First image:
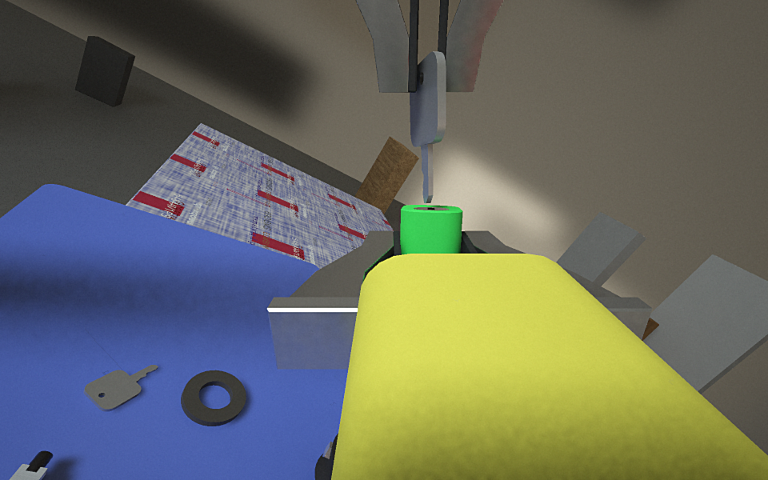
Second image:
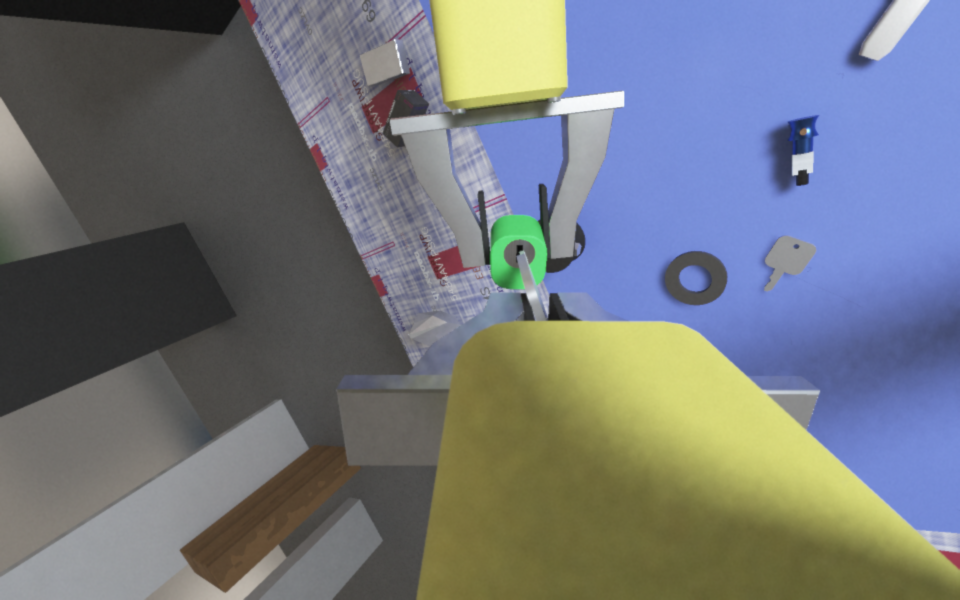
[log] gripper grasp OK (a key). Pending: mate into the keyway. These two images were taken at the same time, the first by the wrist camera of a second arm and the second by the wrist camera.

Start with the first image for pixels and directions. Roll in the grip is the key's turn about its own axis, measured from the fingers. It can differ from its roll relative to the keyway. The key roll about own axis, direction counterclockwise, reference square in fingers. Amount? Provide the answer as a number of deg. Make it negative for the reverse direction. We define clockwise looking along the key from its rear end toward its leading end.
21

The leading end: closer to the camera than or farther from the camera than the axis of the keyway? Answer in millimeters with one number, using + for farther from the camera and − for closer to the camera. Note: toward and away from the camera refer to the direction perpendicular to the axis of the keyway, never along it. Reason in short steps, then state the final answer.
The first image: leading end at (427, 203), keyway at (431, 208)
The second image: leading end at (523, 255), keyway at (519, 253)
Let g be the gap along the axis, d the offset away from the first image's camera, and s the offset to the right in the first image
s ≈ -1.5 mm
In the first image it looks 2.1 mm out along the axis: 1.0 g + 0.09 d = 2.1
In the second image it looks 0.8 mm out along the axis: 0.45 g + 0.88 d - 0.16 s = 0.8
Solving: g = 2.1 mm, d = -0.5 mm
Answer: -0.5

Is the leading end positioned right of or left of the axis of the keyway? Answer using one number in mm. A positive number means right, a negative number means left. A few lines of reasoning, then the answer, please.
Leading end at (427, 203), keyway at (431, 208)
Gap along the axis ≈ 2.1 mm
Pushed straight in, it lands at (427, 208)
Its miss has a component of 4.1 px left
Scale that way ≈ 2.69 px/mm
Offset = 4.1 / 2.69 = 1.5 mm
Answer: -1.5

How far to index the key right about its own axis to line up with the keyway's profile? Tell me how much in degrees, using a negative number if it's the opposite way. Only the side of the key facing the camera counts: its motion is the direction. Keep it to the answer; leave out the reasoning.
-21
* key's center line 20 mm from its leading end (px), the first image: (426, 147)
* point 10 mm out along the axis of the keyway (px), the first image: (432, 181)
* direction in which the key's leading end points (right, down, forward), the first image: [0.04, 0.98, 0.20]
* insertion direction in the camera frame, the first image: [-0.02, 0.98, 0.21]
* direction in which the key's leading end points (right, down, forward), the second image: [-0.05, -0.55, 0.83]
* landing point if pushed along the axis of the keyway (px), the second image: (523, 253)

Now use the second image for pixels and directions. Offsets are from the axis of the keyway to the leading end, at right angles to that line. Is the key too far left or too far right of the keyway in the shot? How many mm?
Right, 1.6 mm

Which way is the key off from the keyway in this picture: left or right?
right
